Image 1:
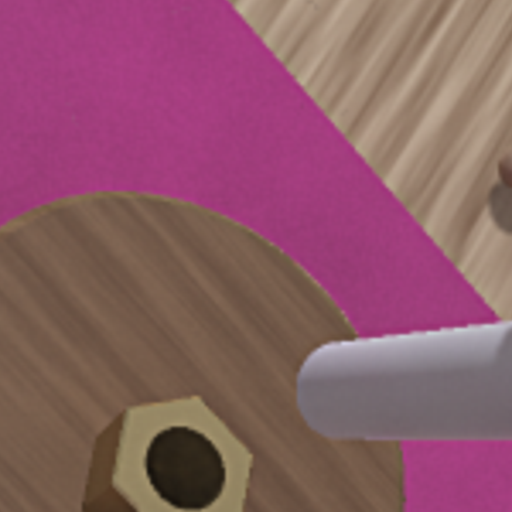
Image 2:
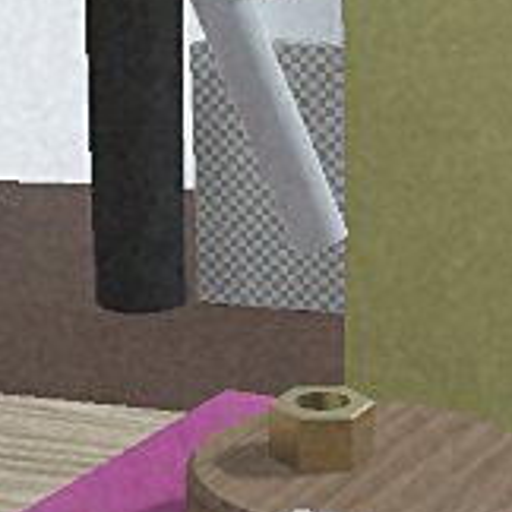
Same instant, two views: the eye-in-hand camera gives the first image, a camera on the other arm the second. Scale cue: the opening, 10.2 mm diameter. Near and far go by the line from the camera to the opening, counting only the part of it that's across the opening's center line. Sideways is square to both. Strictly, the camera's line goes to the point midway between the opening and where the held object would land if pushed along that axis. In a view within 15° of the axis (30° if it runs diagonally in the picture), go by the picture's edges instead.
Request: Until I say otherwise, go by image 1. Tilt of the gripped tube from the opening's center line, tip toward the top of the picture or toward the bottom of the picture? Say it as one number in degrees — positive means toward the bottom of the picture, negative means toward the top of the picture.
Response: -12
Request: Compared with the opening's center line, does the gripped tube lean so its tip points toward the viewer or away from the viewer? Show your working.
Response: Tip at (339, 391)
30 mm back along its center line: (474, 383)
If it were straight, that would be at (503, 265)
The difference has a component of 76.3 px toward the viewer
At about 8.93 px/mm, that's 76.3 / 8.93 = 8.5 mm
Its rear end leans asin(8.5 / 30) = 16° that way, so its tip points away from the viewer
Final answer: Away
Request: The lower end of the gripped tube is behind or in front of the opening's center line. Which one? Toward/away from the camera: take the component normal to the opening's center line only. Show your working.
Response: Image 1: tip at (339, 391), opening at (185, 468)
Image 2: tip at (321, 242), opening at (322, 400)
Let g be the gap along the axis, d the offset away from image 1's camera, and s the offset downward in image 1
s ≈ 3.7 mm
In image 1 it looks 17.2 mm out along the axis: 0.51 g + 0.86 d - 0.02 s = 17.2
In image 2 it looks 26.9 mm out along the axis: 0.94 g - 0.18 d - 0.28 s = 26.9
Solving: g = 30.1 mm, d = 2.2 mm
Final answer: Behind
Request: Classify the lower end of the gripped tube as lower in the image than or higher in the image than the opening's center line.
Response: Lower
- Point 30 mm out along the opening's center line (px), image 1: (303, 372)
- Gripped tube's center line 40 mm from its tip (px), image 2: (231, 24)
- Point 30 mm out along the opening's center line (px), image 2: (322, 236)
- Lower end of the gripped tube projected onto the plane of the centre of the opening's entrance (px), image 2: (321, 409)
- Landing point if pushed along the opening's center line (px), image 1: (218, 484)
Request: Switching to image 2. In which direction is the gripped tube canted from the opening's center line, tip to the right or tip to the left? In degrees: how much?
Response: Right, 21°
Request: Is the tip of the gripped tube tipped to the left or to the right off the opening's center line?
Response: Right
